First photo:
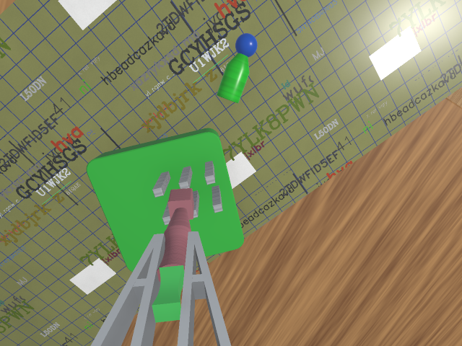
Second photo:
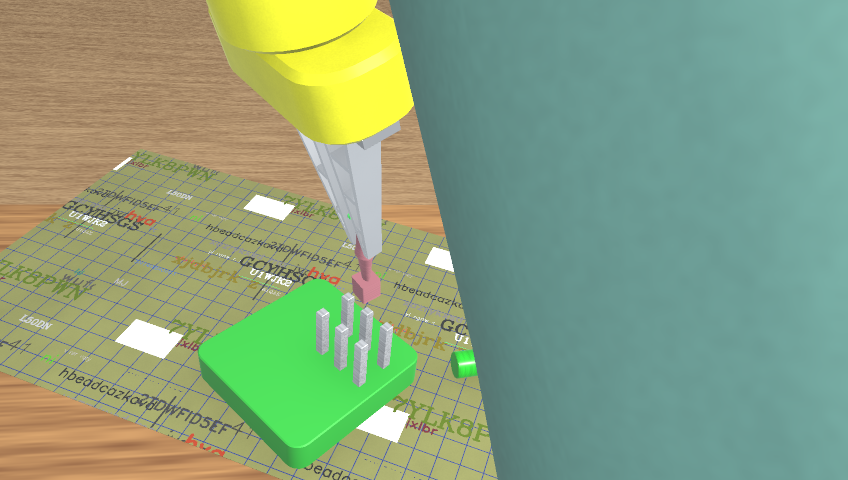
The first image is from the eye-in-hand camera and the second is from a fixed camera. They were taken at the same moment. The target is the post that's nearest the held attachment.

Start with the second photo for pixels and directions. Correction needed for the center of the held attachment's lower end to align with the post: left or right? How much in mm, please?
0.9 mm right

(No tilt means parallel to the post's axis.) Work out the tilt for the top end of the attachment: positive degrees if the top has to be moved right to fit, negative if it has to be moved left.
+4.8°

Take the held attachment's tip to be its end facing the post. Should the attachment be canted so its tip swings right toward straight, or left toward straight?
Left

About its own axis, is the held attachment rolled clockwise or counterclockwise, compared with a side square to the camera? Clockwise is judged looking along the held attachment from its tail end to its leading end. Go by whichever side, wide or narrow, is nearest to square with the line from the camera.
Counterclockwise

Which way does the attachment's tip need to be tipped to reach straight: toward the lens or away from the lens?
Toward the lens, by 4.5°.

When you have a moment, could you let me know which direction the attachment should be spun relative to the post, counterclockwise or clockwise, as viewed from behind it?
Counterclockwise

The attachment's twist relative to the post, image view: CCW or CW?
CW

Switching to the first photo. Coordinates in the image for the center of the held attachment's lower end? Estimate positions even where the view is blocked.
[182, 197]

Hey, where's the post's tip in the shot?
[184, 186]

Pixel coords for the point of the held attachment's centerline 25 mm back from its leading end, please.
[179, 221]

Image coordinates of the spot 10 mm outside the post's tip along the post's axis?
[182, 191]

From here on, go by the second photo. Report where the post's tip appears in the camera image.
[367, 310]

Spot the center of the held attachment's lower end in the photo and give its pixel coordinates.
[366, 293]

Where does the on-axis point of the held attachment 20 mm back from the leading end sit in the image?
[365, 271]

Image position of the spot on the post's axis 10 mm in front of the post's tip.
[367, 299]

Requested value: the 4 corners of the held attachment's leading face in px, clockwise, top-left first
[352, 291], [369, 282], [381, 295], [363, 304]

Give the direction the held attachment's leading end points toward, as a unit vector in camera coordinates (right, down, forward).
[-0.02, 0.72, 0.69]

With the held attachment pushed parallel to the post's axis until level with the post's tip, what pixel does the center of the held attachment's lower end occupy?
[365, 311]

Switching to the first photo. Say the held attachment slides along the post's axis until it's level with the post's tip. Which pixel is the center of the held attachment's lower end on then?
[184, 188]

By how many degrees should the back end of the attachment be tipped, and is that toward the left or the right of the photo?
2.8°, toward the left.

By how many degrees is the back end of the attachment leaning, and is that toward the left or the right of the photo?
2.8°, toward the right.

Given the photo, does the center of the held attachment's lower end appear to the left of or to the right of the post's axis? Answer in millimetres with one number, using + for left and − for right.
-0.8

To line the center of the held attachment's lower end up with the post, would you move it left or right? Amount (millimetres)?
0.8 mm left
